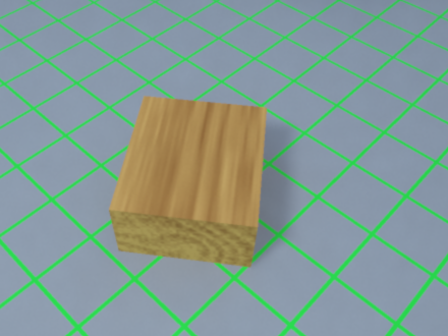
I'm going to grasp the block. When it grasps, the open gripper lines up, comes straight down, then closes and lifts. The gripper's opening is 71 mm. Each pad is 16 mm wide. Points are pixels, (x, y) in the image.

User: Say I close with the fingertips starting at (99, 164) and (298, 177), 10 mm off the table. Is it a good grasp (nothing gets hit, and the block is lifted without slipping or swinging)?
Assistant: Yes
